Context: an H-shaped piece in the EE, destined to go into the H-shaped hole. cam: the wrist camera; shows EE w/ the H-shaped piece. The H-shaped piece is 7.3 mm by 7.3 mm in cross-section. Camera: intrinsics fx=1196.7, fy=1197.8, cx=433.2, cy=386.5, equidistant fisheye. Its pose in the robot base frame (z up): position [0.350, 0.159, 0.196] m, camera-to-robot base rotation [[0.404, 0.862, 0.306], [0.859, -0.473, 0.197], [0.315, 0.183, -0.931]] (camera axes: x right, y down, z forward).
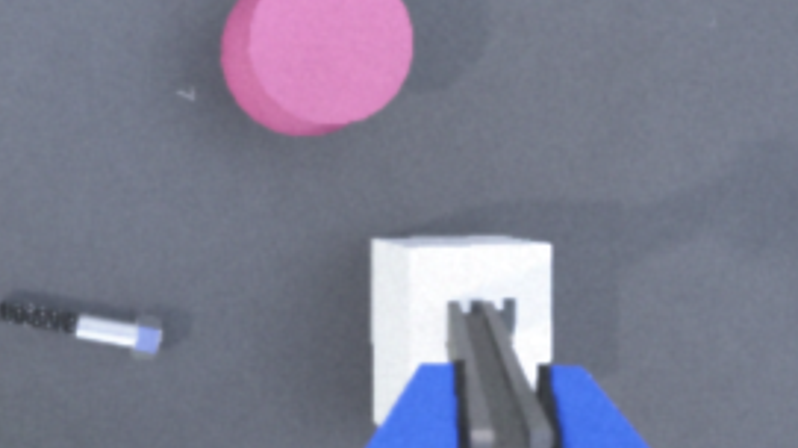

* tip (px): (469, 323)
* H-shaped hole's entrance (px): (493, 322)
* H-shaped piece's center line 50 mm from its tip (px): (490, 397)
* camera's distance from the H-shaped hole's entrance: 18.8 cm
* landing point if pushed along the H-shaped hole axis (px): (466, 322)

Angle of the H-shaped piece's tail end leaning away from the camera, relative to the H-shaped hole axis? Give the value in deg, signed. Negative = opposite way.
-16

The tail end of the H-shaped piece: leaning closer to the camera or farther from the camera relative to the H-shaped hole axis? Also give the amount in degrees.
closer, 16 deg

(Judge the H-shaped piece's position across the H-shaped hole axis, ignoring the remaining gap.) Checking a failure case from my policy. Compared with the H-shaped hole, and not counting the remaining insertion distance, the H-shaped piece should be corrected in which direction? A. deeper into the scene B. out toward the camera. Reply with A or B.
A

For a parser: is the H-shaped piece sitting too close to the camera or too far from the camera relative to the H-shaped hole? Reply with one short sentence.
It is too close to the camera.

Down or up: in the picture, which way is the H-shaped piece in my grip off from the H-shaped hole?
down

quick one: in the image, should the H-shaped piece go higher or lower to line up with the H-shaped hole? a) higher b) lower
a

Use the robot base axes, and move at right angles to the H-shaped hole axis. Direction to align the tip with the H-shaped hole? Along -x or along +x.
+x

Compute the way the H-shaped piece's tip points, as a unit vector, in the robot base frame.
[0.10, 0.28, -0.95]

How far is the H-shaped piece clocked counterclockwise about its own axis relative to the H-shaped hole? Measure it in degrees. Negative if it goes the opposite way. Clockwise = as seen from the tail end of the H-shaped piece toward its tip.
-2

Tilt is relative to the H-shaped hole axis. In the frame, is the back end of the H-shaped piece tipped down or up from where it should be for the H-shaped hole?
down
